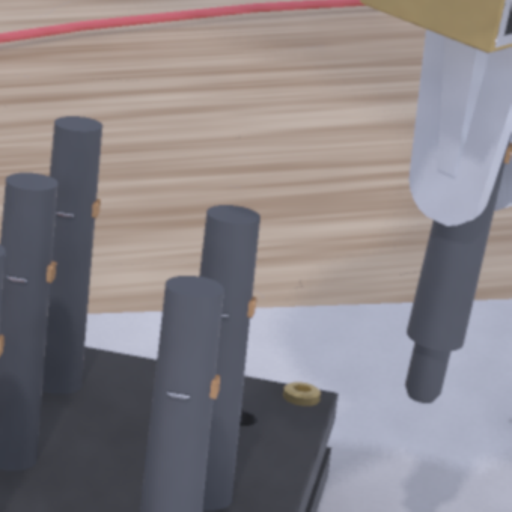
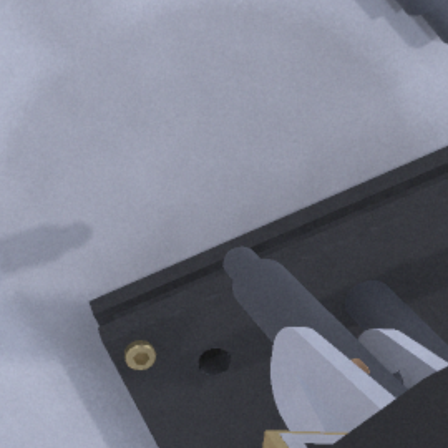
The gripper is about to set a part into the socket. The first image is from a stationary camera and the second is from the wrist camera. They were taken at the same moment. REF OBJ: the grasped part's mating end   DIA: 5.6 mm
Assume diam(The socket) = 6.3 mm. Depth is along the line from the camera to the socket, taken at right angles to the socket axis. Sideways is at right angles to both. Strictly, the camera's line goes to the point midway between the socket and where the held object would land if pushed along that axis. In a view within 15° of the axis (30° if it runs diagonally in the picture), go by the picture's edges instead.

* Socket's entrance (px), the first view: [237, 417]
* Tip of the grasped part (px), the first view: [421, 397]
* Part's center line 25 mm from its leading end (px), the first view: [455, 251]
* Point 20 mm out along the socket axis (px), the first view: [249, 304]
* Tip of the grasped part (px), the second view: [237, 259]
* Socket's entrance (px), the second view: [214, 362]
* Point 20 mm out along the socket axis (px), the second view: [250, 429]
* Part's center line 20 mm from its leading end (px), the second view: [286, 312]
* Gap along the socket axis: 13.9 mm
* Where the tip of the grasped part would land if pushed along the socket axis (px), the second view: [211, 223]
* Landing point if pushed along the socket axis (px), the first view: [409, 478]

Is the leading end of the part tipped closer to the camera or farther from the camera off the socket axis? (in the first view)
Farther

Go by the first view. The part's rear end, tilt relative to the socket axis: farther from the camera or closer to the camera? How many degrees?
Closer, 3 deg

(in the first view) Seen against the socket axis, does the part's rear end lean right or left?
Right

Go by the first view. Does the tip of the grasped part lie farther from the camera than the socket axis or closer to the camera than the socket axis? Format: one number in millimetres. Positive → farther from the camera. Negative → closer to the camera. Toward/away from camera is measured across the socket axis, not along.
-12.7

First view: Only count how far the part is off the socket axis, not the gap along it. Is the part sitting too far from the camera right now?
No

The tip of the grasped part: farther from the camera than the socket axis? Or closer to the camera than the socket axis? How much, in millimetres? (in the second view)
Closer, 27.7 mm
